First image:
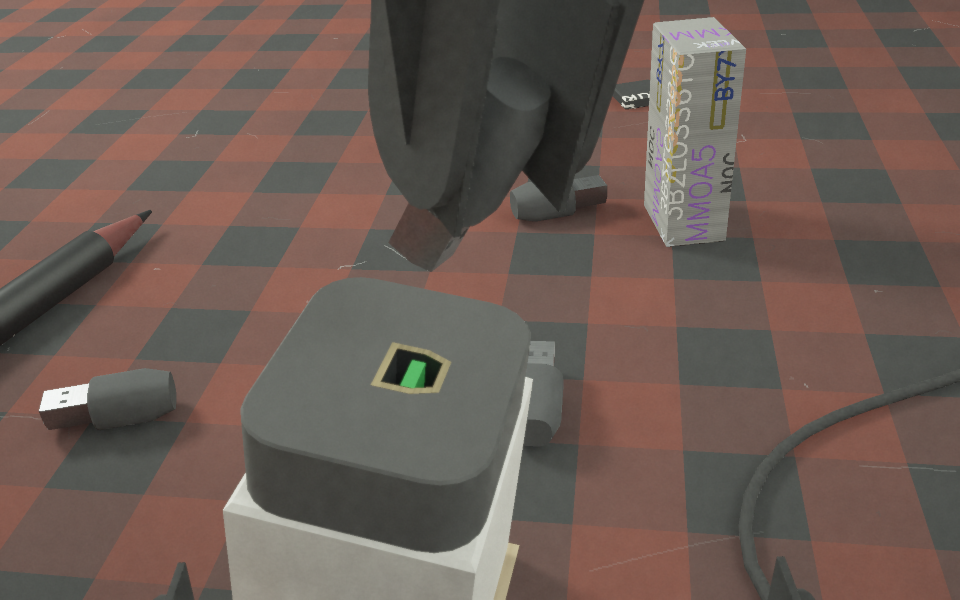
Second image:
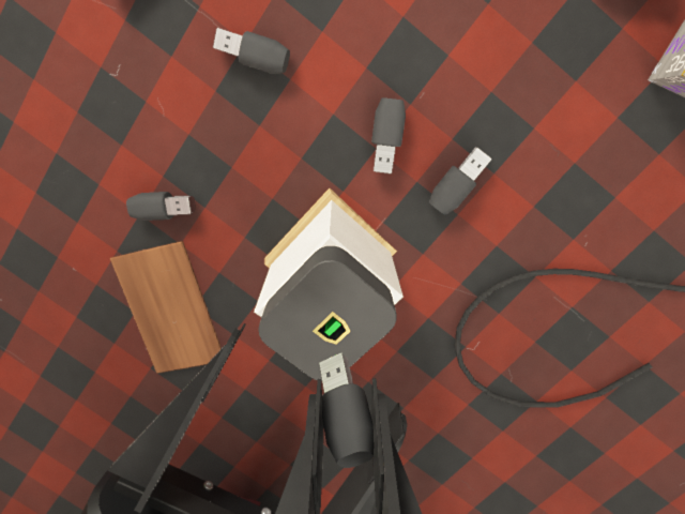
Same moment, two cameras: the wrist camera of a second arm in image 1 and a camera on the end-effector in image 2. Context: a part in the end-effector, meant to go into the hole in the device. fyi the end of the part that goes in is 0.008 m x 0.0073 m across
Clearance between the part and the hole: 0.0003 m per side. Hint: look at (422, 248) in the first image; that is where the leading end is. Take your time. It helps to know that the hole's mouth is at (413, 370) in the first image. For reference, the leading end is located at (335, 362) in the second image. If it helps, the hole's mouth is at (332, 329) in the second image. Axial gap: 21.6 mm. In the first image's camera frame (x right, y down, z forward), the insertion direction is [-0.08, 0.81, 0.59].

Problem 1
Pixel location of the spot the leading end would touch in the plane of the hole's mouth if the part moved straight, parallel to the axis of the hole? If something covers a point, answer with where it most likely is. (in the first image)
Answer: (416, 363)

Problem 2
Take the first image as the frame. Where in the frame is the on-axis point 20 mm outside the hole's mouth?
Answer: (419, 263)

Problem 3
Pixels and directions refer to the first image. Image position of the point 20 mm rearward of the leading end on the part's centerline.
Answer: (477, 150)

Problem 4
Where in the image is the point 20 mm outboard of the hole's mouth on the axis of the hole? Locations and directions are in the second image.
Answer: (332, 362)

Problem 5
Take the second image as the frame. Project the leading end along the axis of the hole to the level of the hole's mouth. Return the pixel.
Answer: (336, 326)

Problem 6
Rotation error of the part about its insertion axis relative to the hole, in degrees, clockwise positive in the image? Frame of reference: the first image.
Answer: +19

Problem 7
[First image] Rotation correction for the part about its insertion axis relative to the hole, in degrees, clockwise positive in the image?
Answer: -19

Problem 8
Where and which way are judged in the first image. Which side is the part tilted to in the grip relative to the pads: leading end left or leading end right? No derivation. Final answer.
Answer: left

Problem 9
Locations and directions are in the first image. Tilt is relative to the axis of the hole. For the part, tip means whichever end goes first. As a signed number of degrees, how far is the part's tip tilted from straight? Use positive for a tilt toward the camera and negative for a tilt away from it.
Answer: -13°

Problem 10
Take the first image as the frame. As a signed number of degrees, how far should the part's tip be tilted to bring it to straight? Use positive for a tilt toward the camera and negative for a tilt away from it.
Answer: +13°

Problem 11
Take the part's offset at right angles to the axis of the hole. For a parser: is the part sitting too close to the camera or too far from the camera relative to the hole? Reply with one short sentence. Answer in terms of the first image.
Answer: It is too far from the camera.

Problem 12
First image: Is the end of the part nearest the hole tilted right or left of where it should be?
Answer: left

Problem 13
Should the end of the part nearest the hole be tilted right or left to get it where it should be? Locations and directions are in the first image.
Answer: right

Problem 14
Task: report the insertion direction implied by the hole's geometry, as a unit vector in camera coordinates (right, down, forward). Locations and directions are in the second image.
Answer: [0.00, -0.38, 0.92]
